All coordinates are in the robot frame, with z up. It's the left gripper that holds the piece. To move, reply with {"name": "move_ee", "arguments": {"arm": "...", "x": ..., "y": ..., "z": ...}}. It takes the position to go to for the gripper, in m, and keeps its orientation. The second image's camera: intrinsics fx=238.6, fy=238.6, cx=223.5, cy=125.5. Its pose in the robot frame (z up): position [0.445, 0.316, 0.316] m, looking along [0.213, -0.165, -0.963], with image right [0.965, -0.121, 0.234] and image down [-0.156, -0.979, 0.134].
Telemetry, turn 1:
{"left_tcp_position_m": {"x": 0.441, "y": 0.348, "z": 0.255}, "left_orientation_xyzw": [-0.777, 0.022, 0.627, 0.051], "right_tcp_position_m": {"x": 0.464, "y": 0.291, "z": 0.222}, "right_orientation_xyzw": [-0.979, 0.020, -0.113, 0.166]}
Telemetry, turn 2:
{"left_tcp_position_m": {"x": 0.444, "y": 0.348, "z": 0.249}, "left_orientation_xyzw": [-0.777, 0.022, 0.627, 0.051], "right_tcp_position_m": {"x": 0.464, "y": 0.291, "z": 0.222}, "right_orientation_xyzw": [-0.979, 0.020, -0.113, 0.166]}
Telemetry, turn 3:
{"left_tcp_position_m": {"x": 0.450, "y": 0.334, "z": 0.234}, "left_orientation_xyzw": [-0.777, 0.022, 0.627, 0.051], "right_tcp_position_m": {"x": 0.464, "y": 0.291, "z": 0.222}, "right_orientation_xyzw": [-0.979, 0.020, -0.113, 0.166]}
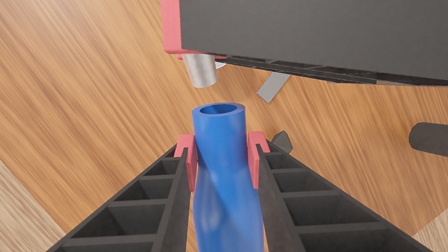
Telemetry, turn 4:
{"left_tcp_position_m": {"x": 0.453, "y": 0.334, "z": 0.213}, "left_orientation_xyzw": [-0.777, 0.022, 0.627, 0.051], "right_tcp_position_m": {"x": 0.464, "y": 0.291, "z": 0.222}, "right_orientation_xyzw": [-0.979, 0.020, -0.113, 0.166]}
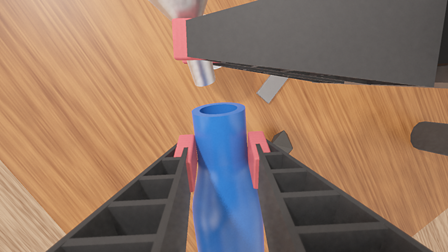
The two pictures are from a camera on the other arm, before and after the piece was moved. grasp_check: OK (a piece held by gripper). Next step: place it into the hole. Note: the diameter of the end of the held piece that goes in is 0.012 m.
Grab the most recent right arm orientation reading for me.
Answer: [-0.979, 0.020, -0.113, 0.166]

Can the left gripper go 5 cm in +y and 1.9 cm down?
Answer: {"name": "move_ee", "arguments": {"arm": "left", "x": 0.453, "y": 0.384, "z": 0.194}}
